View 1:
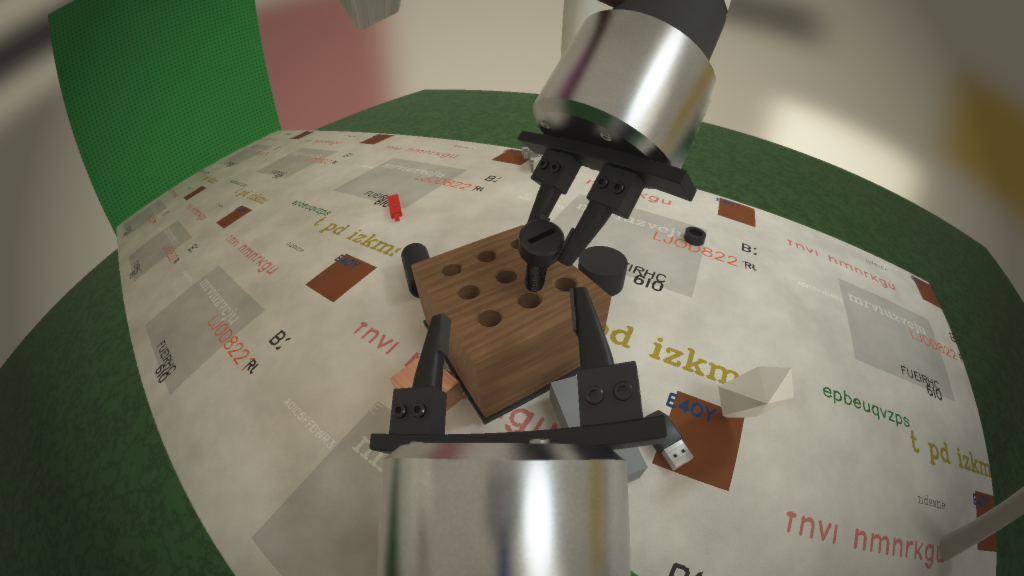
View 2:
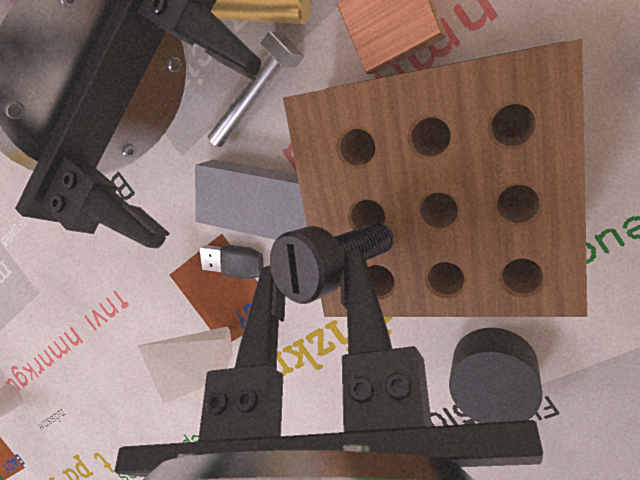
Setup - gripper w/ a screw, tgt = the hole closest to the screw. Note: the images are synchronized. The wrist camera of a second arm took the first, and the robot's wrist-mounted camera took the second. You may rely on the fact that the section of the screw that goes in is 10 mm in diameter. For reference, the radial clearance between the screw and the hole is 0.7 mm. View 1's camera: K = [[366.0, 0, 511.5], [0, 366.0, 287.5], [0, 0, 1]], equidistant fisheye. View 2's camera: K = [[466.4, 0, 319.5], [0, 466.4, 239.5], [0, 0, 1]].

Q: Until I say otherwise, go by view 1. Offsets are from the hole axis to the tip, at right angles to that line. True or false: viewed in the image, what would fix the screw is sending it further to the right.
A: False
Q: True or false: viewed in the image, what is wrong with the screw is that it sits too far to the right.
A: True
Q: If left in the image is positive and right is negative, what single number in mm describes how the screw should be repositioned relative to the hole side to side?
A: +2 mm
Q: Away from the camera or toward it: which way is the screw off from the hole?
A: away
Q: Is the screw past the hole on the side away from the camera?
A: Yes
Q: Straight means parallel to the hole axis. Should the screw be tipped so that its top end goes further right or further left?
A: left
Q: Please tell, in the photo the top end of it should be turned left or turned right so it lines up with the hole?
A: left
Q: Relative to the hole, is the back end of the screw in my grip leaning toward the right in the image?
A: Yes
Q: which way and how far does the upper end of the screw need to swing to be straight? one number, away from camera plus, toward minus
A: +20°
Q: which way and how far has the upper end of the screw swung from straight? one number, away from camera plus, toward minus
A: -20°
